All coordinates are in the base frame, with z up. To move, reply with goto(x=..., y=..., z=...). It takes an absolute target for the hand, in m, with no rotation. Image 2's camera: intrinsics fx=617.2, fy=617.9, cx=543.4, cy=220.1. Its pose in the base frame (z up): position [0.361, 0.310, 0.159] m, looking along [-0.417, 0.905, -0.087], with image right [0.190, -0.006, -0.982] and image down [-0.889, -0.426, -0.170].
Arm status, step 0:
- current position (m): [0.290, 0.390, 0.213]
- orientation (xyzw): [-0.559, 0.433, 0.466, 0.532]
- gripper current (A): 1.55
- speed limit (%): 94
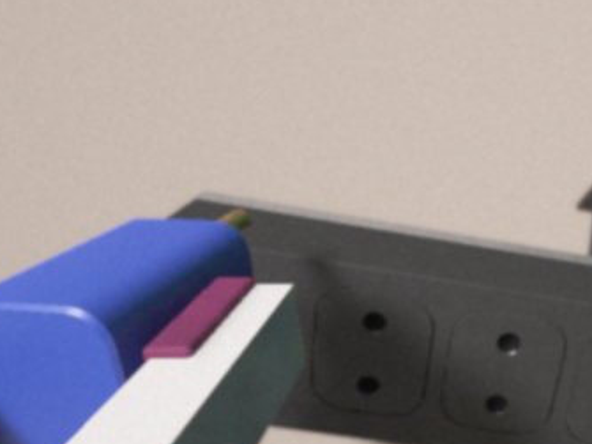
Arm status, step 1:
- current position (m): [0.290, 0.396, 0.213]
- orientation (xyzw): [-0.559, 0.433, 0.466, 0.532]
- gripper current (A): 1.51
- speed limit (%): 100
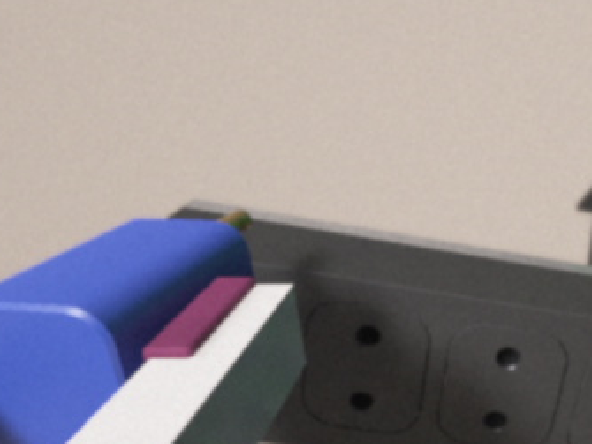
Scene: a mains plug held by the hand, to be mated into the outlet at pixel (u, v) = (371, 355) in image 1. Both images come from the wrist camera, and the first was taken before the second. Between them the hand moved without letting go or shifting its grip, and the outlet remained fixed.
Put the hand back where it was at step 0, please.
goto(x=0.290, y=0.390, z=0.213)
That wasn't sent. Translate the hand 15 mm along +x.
goto(x=0.305, y=0.396, z=0.213)
